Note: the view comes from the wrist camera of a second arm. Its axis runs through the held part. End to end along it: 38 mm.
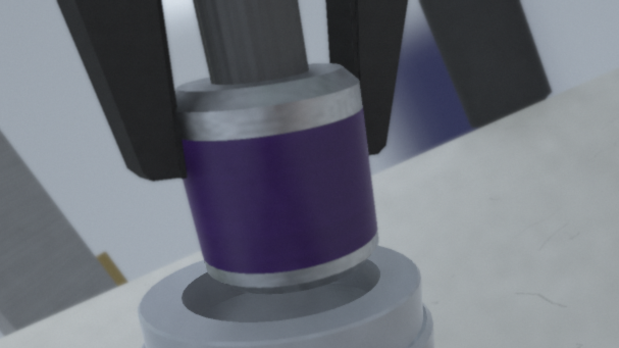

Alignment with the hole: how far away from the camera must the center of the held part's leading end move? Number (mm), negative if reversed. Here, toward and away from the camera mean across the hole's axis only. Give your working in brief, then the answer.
Leading end at (295, 261), hole at (283, 281)
Gap along the axis ≈ 3.3 mm
Pushed straight in, it lands at (298, 282)
Its miss has a component of 3.2 px closer to the camera
Scale that way ≈ 2.26 px/mm
Offset = 3.2 / 2.26 = 1.4 mm
Answer: 1.4

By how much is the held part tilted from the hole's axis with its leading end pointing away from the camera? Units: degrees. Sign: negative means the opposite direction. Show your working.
If it were straight, the held part would be seen about 72° from end-on
It's seen about 68° from end-on
Its back end leans 72 - 68 = 4° closer to the camera, so its leading end points farther from the camera
Answer: 4

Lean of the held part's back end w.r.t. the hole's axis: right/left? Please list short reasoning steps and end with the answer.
Leading end at (295, 261)
30 mm back along its center line: (254, 45)
If it were straight, that would be at (267, 44)
The difference has a component of 12.8 px left
At about 7.88 px/mm, that's 12.8 / 7.88 = 1.6 mm
Its back end leans asin(1.6 / 30) = 3° that way, so its leading end points right
Answer: Left
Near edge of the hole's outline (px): (287, 319)
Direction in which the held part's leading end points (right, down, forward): [0.10, 0.89, 0.44]
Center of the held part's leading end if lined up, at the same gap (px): (280, 260)
